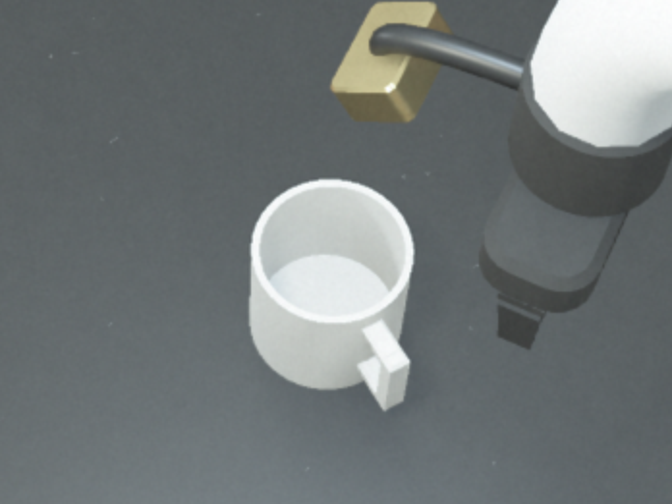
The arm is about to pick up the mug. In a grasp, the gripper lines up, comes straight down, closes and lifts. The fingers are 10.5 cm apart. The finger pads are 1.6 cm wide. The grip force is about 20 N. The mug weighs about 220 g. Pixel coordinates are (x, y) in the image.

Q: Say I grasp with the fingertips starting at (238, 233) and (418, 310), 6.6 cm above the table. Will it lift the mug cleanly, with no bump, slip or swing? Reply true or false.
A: true
